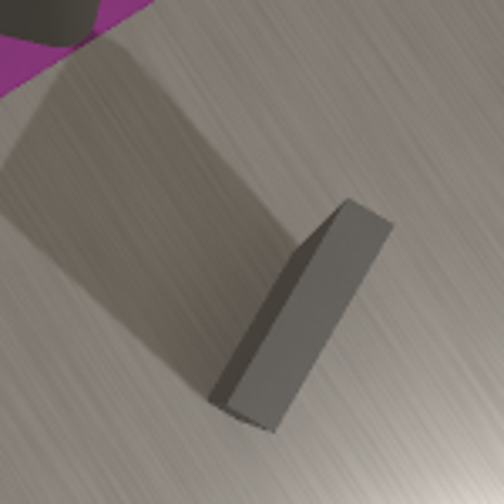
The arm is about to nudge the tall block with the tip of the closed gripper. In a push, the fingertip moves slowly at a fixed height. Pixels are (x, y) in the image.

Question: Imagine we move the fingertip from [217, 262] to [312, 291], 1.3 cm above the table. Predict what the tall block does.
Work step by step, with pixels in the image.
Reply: In the image, it goes mostly right.
The center of mass is at [284, 327]. Projected to the push's height, it's at [269, 335].
The push's line passes above the center of mass.
Pushing right, above the center of mass, turns it clockwise.
Answer: It slides, and turns clockwise by about 25° (seen from above).
